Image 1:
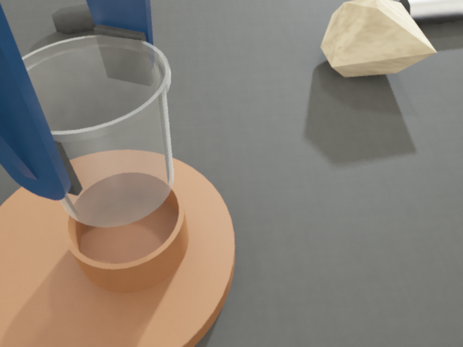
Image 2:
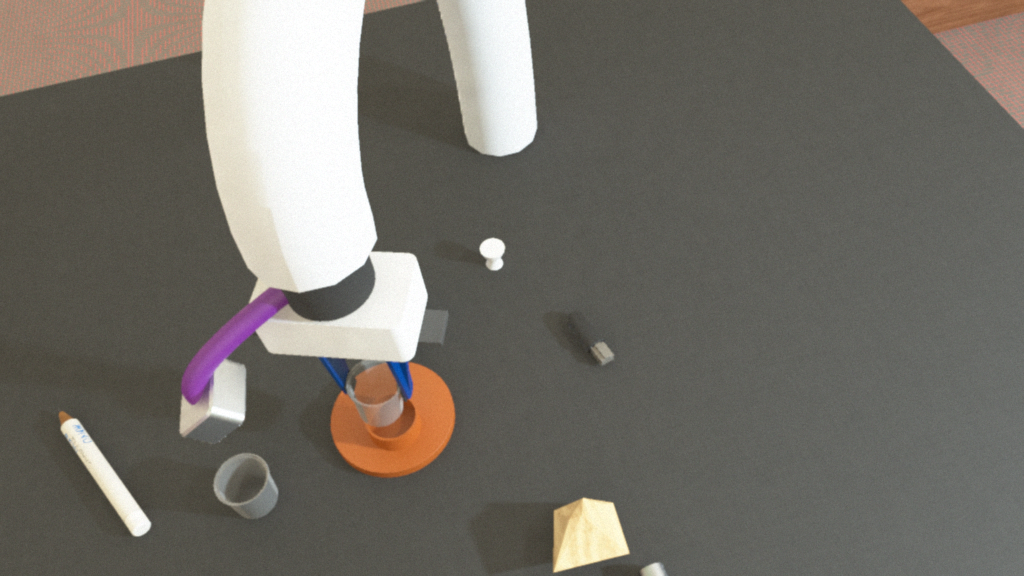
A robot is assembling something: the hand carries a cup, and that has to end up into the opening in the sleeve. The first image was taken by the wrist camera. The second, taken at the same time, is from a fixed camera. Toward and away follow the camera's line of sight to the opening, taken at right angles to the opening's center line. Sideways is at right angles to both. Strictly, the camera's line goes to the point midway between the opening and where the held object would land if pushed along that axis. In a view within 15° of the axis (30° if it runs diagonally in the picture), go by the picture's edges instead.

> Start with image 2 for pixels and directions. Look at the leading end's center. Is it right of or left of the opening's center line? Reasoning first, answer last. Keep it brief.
Leading end at (380, 407), opening at (391, 416)
Gap along the axis ≈ 21.8 mm
Pushed straight in, it lands at (386, 421)
Its miss has a component of 6.1 px left
Scale that way ≈ 1.37 px/mm
Offset = 6.1 / 1.37 = 4.5 mm
=> Left
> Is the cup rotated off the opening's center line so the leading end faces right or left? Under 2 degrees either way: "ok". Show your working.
Leading end at (380, 407)
30 mm back along its center line: (375, 385)
If it were straight, that would be at (372, 386)
The difference has a component of 3.1 px right
At about 1.47 px/mm, that's 3.1 / 1.47 = 2.1 mm
Its rear end leans asin(2.1 / 30) = 4° that way, so its leading end points left
=> Left
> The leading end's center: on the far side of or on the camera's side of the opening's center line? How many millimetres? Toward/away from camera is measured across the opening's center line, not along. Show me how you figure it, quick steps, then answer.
Image 2: leading end at (380, 407), opening at (391, 416)
Image 1: leading end at (118, 182), opening at (124, 214)
Let g be the gap along the axis, d the offset away from image 2's camera, and s the offset to the right in image 2
s ≈ -4.4 mm
In image 2 it looks 8.7 mm out along the axis: 0.5 g + 0.87 d + 0.01 s = 8.7
In image 1 it looks 1.5 mm across the axis (right is positive): -0.98 d + 0.2 s = 1.5
Solving: g = 21.7 mm, d = -2.4 mm
=> 2.4 mm to the camera's side
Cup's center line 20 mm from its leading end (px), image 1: (100, 128)
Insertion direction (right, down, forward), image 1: [0.01, 0.64, 0.77]
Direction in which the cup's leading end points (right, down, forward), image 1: [0.03, 0.69, 0.72]
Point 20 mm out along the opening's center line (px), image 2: (386, 403)
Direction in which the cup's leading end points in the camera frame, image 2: [0.01, 0.62, 0.78]
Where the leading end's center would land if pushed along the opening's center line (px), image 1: (132, 223)
